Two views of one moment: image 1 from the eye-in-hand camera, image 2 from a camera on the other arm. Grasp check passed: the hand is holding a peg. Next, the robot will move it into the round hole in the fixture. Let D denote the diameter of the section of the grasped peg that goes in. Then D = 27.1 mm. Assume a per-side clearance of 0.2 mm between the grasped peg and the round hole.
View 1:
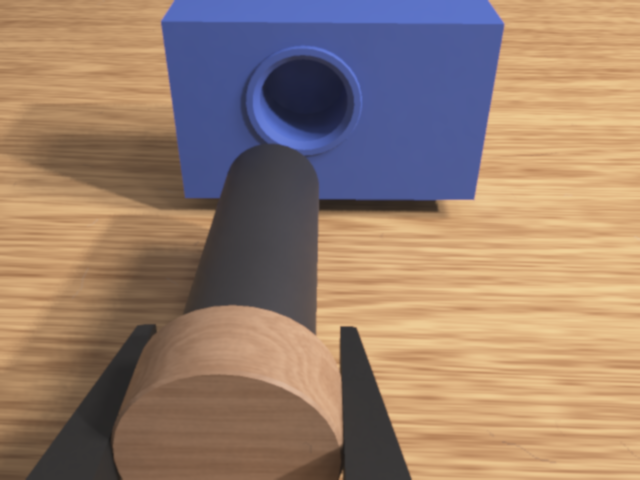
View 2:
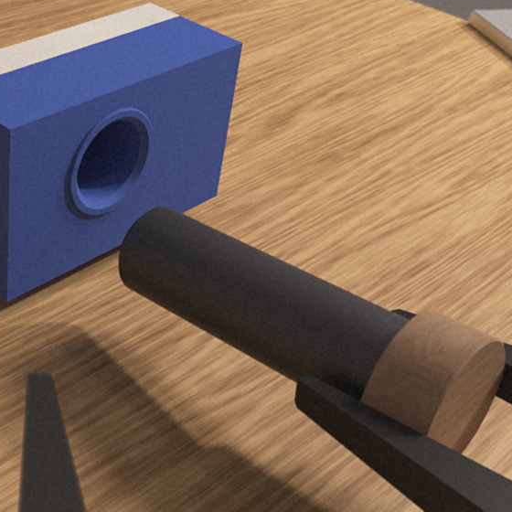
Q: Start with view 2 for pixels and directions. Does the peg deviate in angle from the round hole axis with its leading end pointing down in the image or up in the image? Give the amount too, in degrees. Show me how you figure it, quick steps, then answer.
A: Leading end at (145,246)
50 mm back along its center line: (281,316)
If it were straight, that would be at (279,331)
The difference has a component of 14.8 px up in the image
At about 3.74 px/mm, that's 14.8 / 3.74 = 4.0 mm
Its tail end leans asin(4.0 / 50) = 5° that way, so its leading end points down in the image
Answer: down, 5 degrees

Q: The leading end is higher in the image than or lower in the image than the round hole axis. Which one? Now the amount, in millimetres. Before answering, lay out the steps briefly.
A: Leading end at (145,246), round hole at (113,163)
Gap along the axis ≈ 24.0 mm
Pushed straight in, it lands at (91,211)
Its miss has a component of 52.3 px down in the image
Scale that way ≈ 3.2 px/mm
Offset = 52.3 / 3.2 = 16.3 mm
Answer: lower, 16.3 mm

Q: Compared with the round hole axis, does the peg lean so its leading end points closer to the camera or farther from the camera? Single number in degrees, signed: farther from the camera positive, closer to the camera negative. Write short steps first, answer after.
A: If it were straight, the peg would be seen about 58° from end-on
It's seen about 54° from end-on
Its tail end leans 58 - 54 = 4° closer to the camera, so its leading end points farther from the camera
Answer: +4
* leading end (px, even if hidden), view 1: (273,184)
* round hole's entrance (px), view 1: (303,104)
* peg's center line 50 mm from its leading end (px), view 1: (257,278)
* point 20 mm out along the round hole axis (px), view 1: (301,134)
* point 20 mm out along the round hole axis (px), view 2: (160,191)
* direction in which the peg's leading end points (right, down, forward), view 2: [-0.67, -0.37, 0.64]
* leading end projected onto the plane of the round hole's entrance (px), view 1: (278,145)

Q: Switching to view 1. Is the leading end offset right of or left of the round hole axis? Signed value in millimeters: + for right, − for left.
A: -6.7
